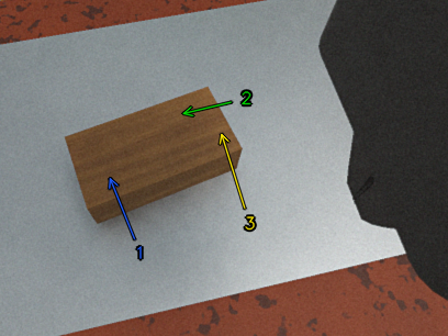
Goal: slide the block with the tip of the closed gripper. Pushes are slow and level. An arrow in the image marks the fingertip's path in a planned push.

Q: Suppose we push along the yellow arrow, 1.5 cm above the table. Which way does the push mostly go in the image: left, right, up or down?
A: up

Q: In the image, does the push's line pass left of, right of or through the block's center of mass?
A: Right of it

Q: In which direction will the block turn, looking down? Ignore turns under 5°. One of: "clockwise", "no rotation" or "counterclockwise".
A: counterclockwise
